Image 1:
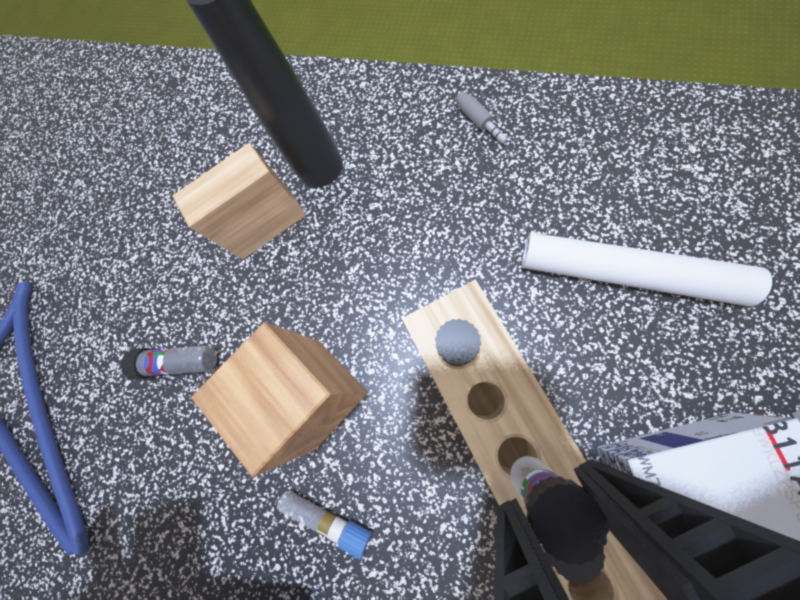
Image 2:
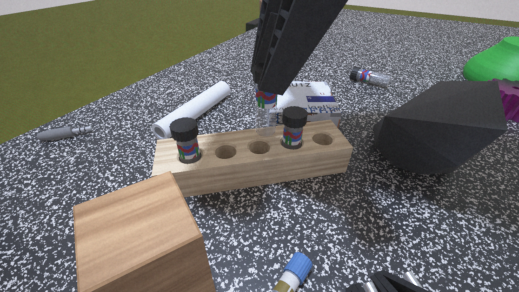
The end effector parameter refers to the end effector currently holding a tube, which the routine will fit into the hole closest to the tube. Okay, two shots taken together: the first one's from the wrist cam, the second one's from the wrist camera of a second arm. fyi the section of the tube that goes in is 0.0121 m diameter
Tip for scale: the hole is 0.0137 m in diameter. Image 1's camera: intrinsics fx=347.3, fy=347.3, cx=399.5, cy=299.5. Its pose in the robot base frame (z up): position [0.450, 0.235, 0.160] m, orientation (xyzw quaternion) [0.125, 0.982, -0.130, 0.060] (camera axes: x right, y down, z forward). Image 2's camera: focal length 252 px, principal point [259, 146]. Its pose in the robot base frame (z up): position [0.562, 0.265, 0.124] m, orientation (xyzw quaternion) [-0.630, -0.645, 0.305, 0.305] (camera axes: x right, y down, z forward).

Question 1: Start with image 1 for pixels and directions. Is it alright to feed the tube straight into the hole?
Not yet. Shift the tube 1.4 mm to the left and 3.4 mm toward the top of the picture. Then slide it straight in.
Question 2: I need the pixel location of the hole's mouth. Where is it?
[517, 457]
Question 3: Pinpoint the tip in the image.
[529, 476]
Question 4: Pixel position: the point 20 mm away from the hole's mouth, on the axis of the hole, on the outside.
[529, 470]
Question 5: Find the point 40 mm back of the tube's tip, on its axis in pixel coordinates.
[569, 522]
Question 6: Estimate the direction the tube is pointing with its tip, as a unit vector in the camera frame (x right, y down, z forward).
[0.15, 0.24, 0.96]
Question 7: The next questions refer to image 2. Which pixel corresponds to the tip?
[265, 131]
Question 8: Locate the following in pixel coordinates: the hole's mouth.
[259, 146]
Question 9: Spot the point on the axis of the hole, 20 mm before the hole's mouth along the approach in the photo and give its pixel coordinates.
[259, 119]
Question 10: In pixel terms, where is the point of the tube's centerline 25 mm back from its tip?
[266, 94]
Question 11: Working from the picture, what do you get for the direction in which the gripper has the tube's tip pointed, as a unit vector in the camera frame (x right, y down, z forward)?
[-0.01, 0.78, 0.63]
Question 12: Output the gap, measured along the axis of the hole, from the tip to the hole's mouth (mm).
11.4 mm
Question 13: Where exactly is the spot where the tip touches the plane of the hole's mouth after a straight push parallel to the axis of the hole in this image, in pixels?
[265, 145]
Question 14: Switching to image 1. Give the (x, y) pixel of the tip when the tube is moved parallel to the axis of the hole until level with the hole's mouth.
[522, 468]
